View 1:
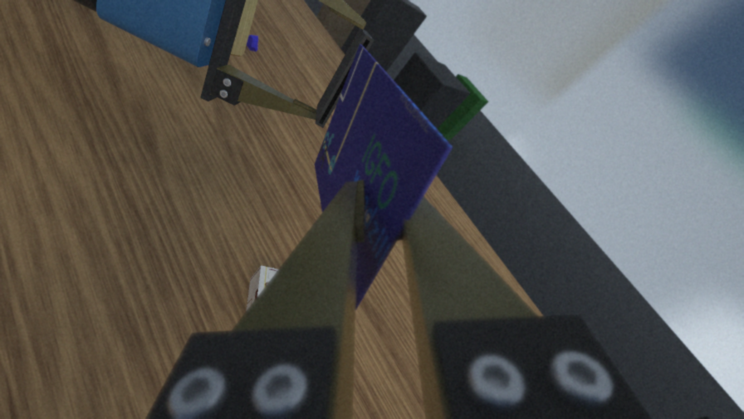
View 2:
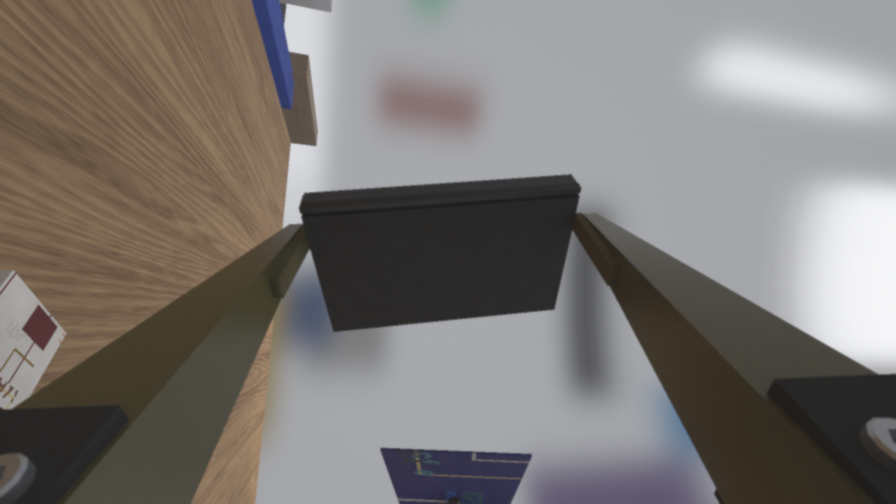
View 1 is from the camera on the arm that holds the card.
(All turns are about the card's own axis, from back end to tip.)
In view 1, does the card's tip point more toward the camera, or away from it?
away
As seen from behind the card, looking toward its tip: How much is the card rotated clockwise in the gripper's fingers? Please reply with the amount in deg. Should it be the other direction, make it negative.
+27.2
